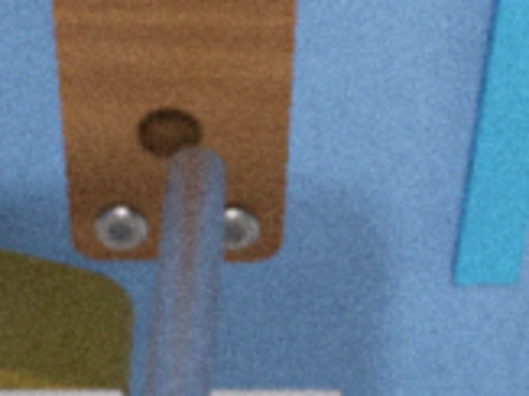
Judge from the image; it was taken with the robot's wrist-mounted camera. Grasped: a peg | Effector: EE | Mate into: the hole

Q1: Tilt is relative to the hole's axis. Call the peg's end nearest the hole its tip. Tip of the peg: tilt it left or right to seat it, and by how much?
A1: Left by 2°
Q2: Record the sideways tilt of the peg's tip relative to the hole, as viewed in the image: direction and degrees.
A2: Right, 2°
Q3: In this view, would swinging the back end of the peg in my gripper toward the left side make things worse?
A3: Yes
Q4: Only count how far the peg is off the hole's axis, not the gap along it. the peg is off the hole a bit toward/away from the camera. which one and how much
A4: toward, 3 mm
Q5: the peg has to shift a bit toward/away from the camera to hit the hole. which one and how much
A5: away, 3 mm
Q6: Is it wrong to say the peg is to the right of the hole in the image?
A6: No
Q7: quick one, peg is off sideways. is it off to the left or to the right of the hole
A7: to the right
